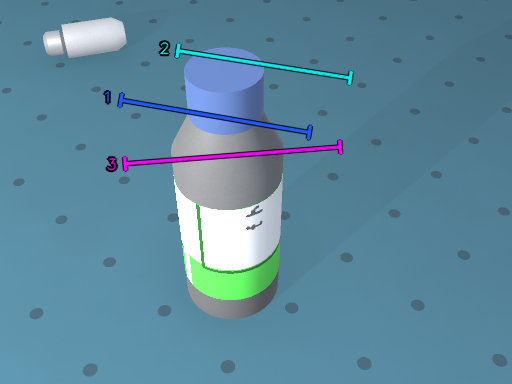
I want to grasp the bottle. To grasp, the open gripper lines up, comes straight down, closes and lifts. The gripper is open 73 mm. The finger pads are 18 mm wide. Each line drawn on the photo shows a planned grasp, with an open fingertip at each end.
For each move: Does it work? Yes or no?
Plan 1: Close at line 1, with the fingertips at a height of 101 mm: Yes
